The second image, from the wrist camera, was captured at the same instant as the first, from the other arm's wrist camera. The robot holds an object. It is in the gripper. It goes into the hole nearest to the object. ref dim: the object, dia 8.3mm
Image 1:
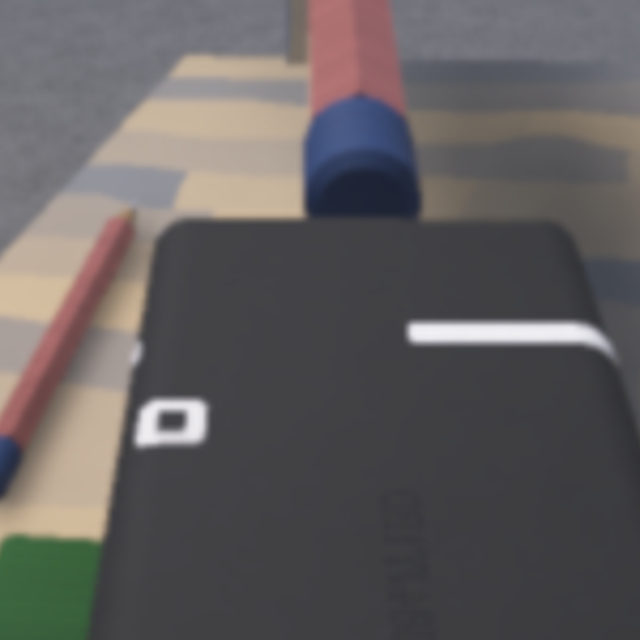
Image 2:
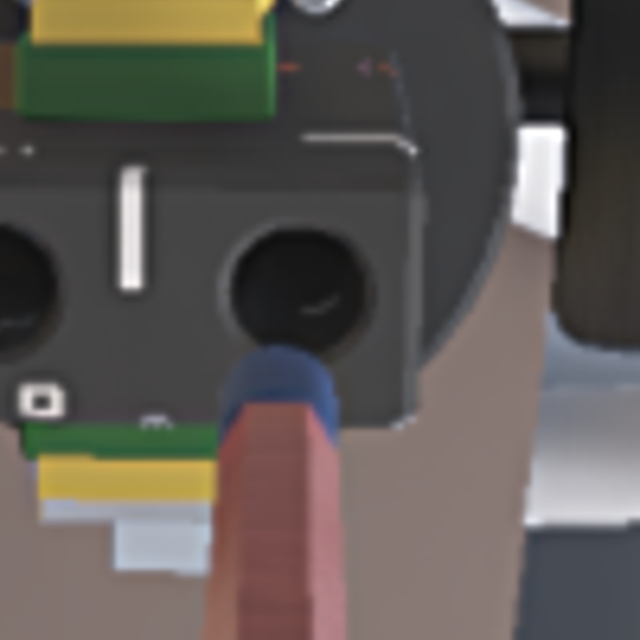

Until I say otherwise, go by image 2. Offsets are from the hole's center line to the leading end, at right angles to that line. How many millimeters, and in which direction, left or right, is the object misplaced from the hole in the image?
1.5 mm, left

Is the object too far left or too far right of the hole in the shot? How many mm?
Left, 1.5 mm
